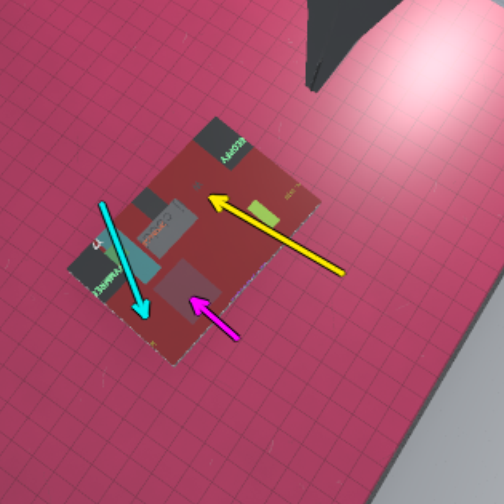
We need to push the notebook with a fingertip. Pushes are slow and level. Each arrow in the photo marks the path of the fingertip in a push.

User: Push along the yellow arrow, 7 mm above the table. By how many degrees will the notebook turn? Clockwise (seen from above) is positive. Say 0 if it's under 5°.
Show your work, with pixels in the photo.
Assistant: The push goes from [342, 273] to [211, 197].
In the photo, it goes mostly left.
The center of mass is at [195, 237].
The push's line passes above the center of mass.
Pushing left, above the center of mass, turns it counterclockwise.
Answer: -28
